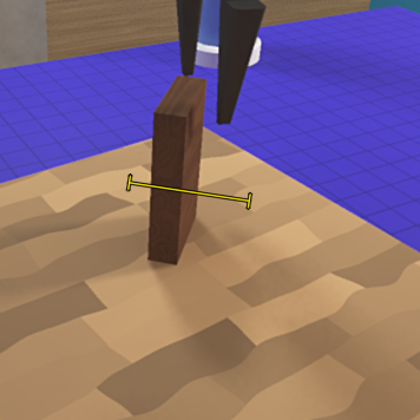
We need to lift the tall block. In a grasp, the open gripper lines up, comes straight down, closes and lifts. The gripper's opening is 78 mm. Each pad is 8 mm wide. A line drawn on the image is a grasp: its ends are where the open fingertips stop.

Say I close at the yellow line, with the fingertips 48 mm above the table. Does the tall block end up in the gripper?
Yes.
